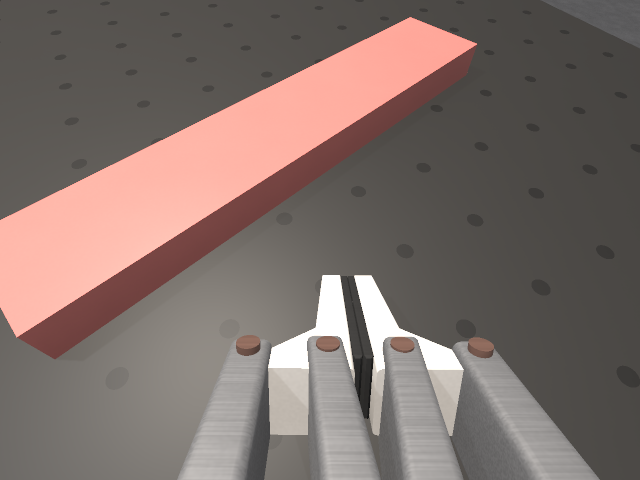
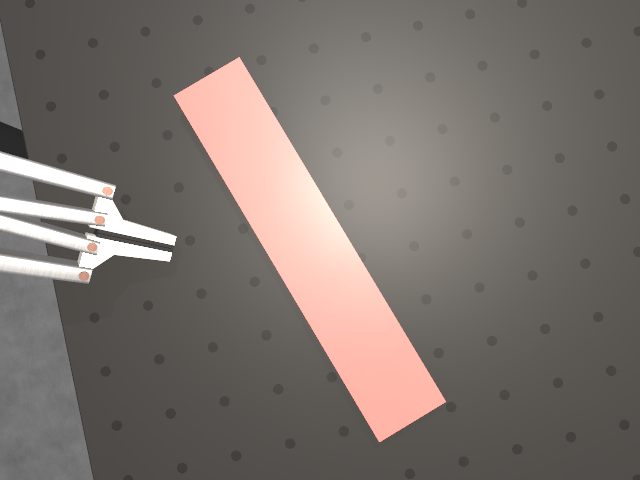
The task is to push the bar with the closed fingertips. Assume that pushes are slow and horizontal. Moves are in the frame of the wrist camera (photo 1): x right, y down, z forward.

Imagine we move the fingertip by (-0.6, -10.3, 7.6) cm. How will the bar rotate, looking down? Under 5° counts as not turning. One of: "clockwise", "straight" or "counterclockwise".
counterclockwise

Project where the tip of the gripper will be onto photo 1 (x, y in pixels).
(324, 73)

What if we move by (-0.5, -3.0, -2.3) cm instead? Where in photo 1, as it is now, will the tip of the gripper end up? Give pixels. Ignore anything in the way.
(330, 188)

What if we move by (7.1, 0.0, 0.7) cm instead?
(565, 295)

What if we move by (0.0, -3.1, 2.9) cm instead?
(340, 206)
